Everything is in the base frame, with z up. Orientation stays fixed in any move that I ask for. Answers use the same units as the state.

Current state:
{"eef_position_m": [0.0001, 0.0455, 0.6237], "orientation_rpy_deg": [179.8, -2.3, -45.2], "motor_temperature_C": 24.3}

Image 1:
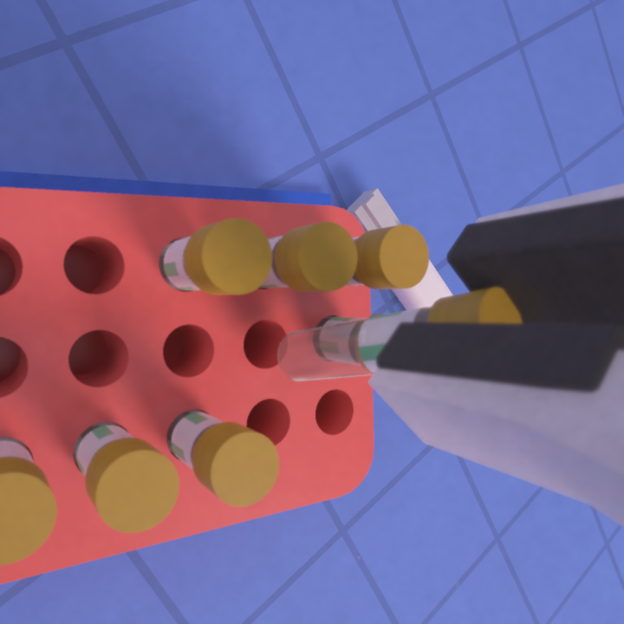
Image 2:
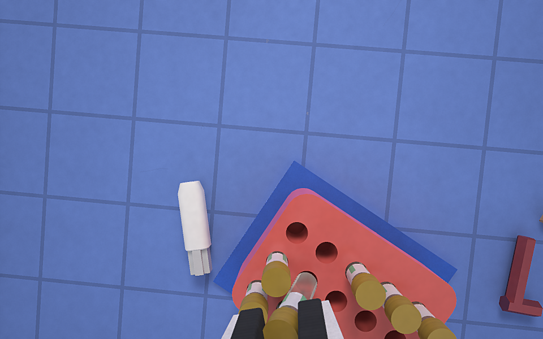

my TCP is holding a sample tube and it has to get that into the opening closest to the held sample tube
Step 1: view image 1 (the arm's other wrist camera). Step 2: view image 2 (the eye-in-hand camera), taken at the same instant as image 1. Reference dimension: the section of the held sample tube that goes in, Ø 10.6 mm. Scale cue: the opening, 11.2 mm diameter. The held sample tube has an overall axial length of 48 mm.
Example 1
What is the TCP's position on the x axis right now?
0.0001 m

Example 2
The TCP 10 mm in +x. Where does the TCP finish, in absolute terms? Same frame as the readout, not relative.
[0.0101, 0.0455, 0.6237]
